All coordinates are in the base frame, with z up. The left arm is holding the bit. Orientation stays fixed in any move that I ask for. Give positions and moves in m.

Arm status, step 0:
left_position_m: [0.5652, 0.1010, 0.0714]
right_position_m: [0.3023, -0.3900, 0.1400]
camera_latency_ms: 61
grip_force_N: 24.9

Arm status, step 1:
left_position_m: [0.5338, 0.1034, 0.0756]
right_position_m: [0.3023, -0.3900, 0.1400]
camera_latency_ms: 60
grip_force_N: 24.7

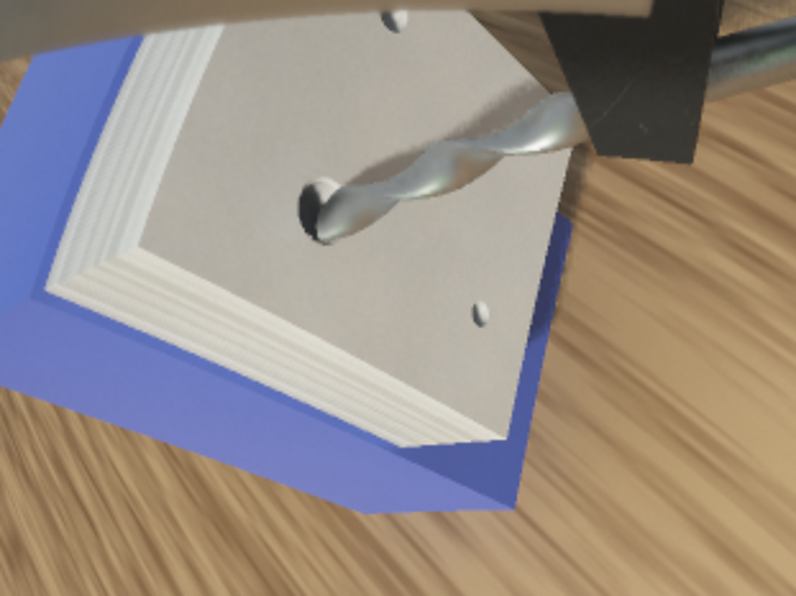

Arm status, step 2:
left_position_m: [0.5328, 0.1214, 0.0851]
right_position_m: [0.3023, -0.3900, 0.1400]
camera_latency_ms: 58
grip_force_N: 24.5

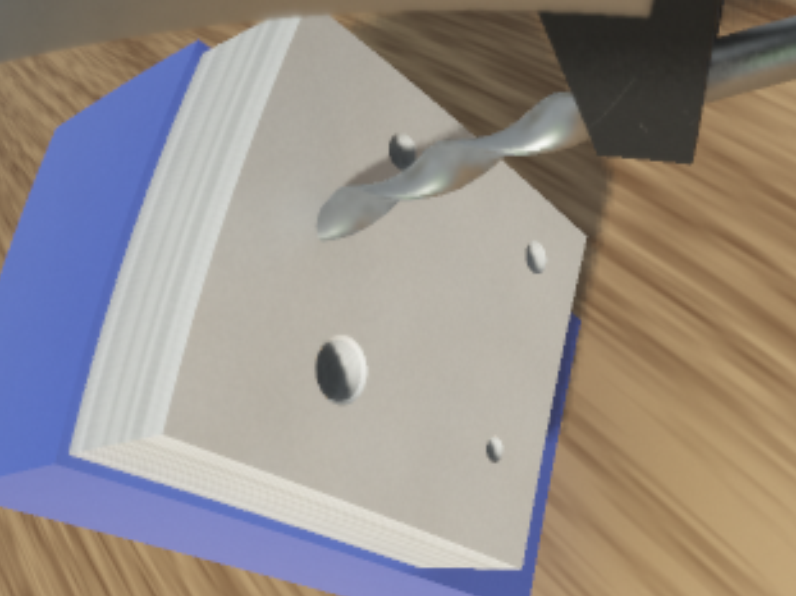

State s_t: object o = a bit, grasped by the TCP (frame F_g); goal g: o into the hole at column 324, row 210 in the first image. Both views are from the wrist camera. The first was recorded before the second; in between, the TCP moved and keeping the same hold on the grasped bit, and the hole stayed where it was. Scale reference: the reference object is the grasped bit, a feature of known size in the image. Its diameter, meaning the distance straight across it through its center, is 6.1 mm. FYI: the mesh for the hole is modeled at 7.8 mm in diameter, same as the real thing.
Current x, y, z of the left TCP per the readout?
[0.5328, 0.1214, 0.0851]

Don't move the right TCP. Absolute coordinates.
[0.3023, -0.3900, 0.1400]

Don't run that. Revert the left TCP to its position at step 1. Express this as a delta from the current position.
[0.0010, -0.0180, -0.0095]

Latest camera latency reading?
58 ms
